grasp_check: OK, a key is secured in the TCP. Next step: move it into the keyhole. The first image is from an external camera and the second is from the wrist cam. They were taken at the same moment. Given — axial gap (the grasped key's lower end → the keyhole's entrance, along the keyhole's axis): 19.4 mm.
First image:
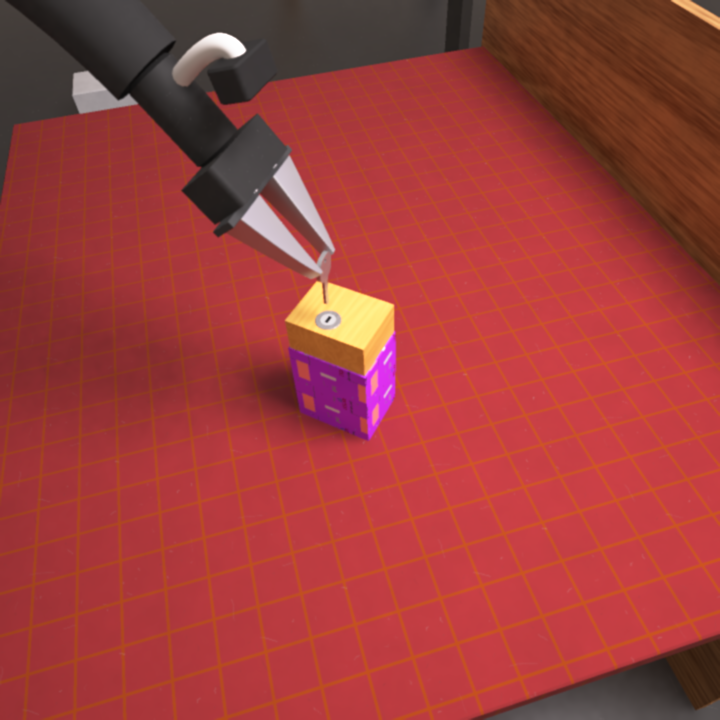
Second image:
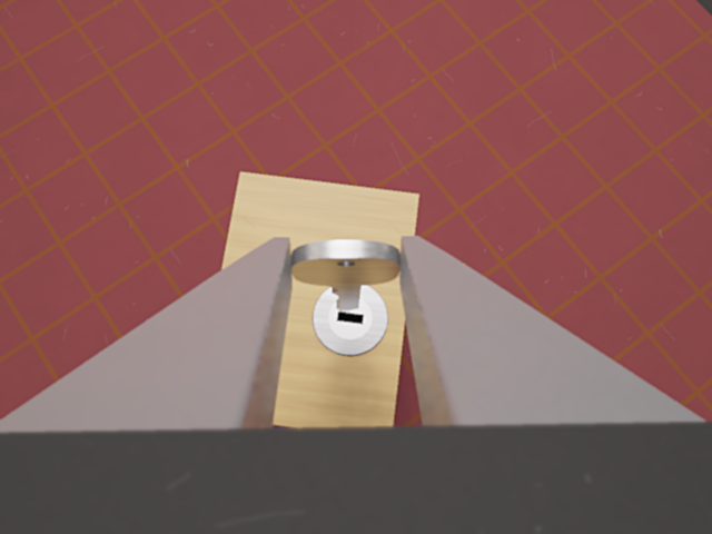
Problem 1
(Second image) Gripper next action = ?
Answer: Roll the key 8° clockwise, as seen from its top. Move the key 1 mm to the right. Then guide it straight in.
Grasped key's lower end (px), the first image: x=326, y=303
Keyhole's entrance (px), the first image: x=328, y=319
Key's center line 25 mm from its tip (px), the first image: x=325, y=282
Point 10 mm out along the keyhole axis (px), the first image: x=327, y=311
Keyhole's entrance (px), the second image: x=350, y=317
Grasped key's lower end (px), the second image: x=345, y=306
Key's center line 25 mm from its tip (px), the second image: x=345, y=285
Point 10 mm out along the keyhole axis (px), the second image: x=350, y=311
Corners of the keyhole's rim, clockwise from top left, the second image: x=337, y=310, x=364, y=314, x=363, y=324, x=336, y=321
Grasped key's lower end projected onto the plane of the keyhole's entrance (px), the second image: x=345, y=318
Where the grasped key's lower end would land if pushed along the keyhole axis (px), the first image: x=328, y=318
